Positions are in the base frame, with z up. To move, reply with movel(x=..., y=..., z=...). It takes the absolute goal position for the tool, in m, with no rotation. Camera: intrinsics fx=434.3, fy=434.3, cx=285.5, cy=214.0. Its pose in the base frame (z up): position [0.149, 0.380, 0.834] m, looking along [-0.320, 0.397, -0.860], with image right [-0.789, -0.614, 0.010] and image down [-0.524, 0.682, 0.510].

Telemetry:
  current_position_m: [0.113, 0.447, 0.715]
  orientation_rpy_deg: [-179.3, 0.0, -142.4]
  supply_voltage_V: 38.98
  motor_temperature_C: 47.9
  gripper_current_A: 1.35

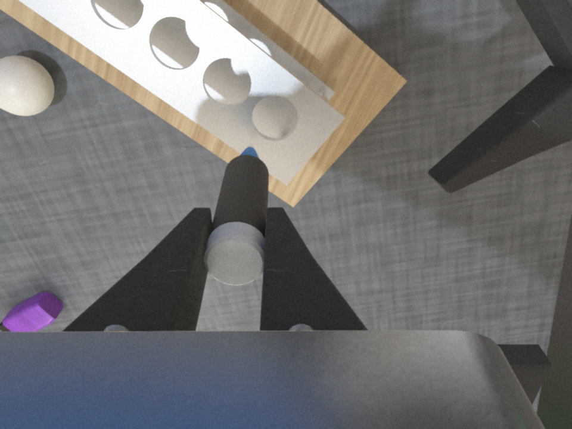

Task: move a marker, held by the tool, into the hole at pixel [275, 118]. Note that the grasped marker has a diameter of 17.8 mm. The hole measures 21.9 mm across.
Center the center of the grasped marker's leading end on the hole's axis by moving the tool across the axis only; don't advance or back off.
movel(x=0.111, y=0.432, z=0.715)

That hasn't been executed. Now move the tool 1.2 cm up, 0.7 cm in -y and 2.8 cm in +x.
movel(x=0.141, y=0.440, z=0.727)

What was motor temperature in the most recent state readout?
47.9 C
